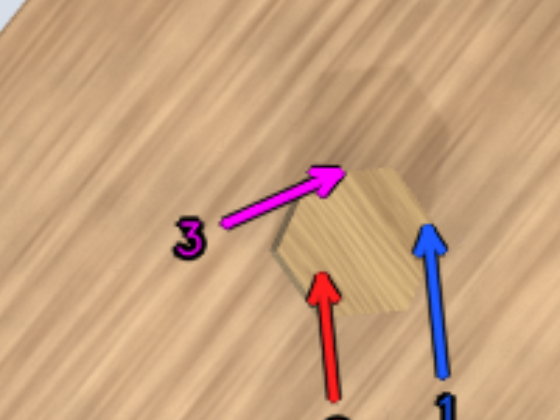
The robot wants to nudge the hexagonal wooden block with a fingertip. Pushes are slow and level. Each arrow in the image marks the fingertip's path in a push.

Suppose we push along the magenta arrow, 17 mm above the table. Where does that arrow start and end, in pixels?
From [225, 223] to [338, 173]

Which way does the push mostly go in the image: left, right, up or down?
right

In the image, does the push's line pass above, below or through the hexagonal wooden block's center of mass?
Above it

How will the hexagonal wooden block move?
It slides, and turns clockwise by about 25° (seen from above).
